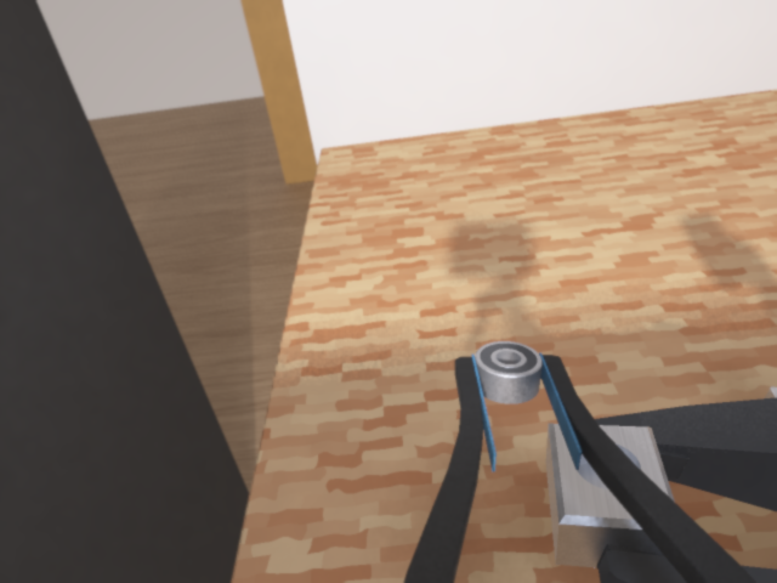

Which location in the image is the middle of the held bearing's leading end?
[506, 384]

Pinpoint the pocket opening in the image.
[607, 464]

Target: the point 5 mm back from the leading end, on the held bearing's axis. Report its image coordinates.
[507, 368]

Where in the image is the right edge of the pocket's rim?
[641, 469]

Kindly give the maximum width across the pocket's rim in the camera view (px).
69 px

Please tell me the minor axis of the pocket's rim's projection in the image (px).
47 px

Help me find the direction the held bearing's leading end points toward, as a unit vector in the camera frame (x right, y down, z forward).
[0.02, 0.90, 0.44]

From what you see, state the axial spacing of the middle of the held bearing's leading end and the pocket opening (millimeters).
25.5 mm

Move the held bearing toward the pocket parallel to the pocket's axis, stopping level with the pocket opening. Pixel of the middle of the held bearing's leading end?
[505, 449]

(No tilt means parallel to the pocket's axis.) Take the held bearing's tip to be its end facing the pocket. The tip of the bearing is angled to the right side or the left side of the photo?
It is angled to the left side.

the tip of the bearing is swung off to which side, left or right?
left

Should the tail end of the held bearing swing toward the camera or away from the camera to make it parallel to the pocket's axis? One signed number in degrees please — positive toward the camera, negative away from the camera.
+6

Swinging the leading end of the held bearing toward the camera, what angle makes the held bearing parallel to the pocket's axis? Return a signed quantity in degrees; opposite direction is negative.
-6

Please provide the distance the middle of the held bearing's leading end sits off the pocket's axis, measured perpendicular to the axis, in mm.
28.4 mm
